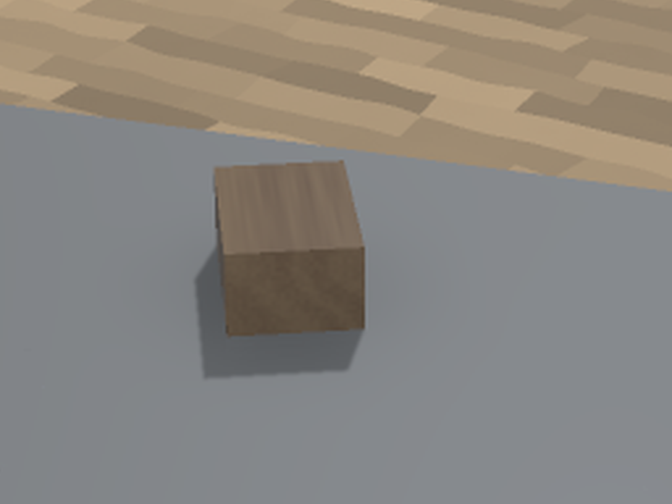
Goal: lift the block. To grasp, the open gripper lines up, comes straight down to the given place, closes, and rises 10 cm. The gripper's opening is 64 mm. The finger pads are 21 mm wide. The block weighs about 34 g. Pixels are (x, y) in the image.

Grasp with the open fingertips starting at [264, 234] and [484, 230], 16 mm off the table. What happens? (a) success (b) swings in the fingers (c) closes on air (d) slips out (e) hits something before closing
e
